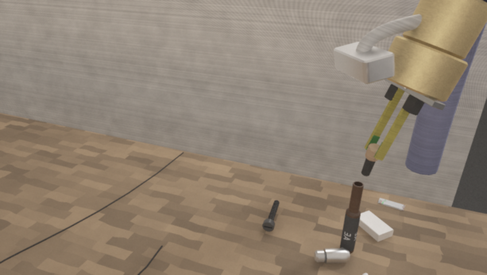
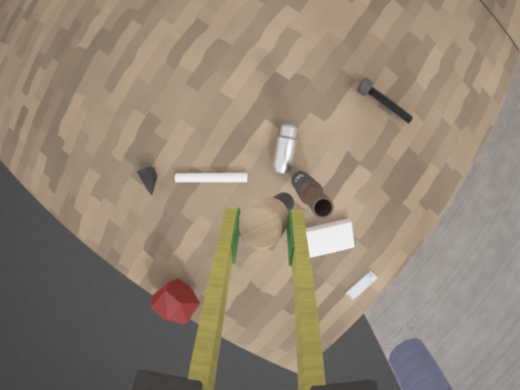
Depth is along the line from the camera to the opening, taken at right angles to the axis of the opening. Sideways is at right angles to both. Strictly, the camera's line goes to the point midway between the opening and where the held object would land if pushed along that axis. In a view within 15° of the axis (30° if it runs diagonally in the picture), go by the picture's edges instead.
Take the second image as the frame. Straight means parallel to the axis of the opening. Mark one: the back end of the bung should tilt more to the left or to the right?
right
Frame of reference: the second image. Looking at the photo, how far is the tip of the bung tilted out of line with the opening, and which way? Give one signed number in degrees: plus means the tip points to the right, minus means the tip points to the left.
15°
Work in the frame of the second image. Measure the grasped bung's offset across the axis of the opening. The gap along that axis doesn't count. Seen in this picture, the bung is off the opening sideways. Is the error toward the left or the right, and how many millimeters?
Toward the left, 27.7 mm
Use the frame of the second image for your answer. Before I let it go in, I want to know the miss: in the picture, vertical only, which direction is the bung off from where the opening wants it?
Up
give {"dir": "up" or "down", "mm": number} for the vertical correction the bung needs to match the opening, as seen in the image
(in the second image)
{"dir": "down", "mm": 11.5}
